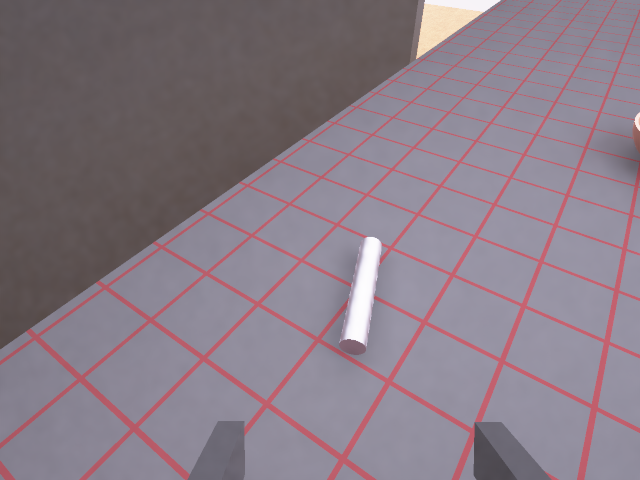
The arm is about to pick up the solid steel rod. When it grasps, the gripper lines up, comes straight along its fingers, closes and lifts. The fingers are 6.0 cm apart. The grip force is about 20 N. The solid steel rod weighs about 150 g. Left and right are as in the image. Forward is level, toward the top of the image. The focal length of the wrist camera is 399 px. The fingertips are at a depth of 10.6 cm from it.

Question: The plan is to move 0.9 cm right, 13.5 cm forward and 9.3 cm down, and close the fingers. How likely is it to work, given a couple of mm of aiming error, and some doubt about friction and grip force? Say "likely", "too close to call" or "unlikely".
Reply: too close to call

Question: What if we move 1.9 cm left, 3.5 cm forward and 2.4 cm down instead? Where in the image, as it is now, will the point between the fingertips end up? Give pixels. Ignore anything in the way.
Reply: [297, 369]

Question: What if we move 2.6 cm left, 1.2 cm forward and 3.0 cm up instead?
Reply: [250, 342]

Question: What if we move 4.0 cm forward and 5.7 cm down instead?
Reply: [344, 396]

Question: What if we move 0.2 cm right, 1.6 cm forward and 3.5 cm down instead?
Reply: [354, 434]
